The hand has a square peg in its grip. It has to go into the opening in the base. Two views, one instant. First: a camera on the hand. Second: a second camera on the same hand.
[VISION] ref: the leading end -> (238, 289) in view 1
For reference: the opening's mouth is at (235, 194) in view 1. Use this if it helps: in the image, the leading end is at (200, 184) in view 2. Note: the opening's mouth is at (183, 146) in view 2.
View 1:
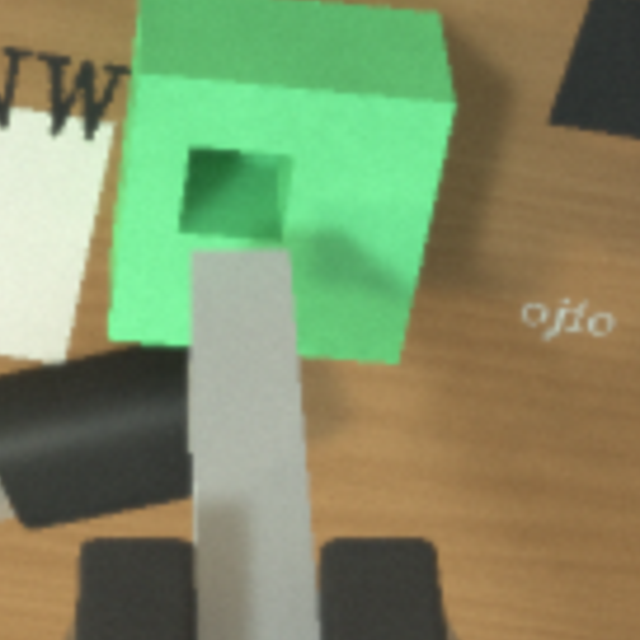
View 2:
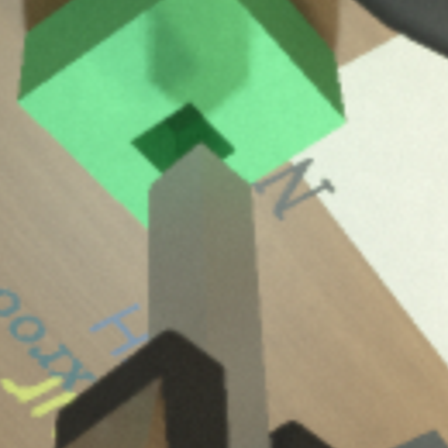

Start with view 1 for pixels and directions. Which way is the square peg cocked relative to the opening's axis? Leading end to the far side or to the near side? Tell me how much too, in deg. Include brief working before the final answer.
Leading end at (238, 289)
30 mm back along its center line: (249, 519)
If it were straight, that would be at (247, 519)
The difference has a component of 0.1 px to the far side
At about 9.55 px/mm, that's 0.1 / 9.55 = 0.0 mm
Its rear end leans asin(0.0 / 30) = 0° that way
Answer: 0°

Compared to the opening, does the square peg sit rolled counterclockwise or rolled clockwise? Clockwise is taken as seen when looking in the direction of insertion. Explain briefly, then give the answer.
Across its leading end, its midline runs from (189, 289) to (288, 288)
Matched to the opening, that would run from (189, 285) to (287, 293)
So it's rolled about 6° counterclockwise
Answer: counterclockwise

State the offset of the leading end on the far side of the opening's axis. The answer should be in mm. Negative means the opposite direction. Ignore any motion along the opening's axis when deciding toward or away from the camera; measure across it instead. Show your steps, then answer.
View 1: leading end at (238, 289), opening at (235, 194)
View 2: leading end at (200, 184), opening at (183, 146)
Let g be the gap along the axis, d the offset away from view 1's camera, and s the offset to the right in view 1
s ≈ 0.0 mm
In view 1 it looks 8.3 mm out along the axis: 0.56 g + 0.83 d = 8.3
In view 2 it looks 4.6 mm out along the axis: 0.57 g - 0.59 d - 0.57 s = 4.6
Solving: g = 10.8 mm, d = 2.7 mm
Answer: 2.7
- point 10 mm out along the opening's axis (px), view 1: (238, 259)
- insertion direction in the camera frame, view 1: [0.00, -0.62, 0.79]
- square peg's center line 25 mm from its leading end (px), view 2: (204, 321)
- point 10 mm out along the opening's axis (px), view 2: (184, 194)
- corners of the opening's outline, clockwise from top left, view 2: (129, 141), (189, 101), (237, 151), (177, 189)
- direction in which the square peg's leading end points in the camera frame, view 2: [0.01, -0.61, 0.79]
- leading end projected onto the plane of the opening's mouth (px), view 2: (198, 133)
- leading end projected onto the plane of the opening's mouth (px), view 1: (236, 219)
